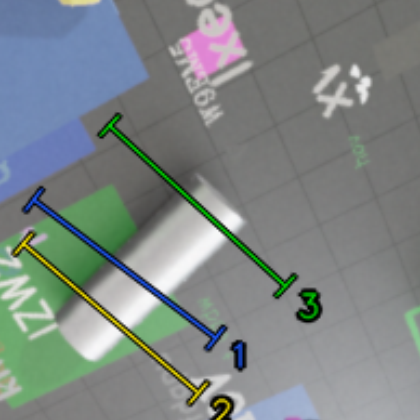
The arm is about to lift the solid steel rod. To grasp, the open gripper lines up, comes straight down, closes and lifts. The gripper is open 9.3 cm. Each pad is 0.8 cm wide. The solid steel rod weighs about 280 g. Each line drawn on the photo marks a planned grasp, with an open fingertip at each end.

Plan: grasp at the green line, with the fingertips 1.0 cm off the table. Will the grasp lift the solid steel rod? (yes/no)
yes
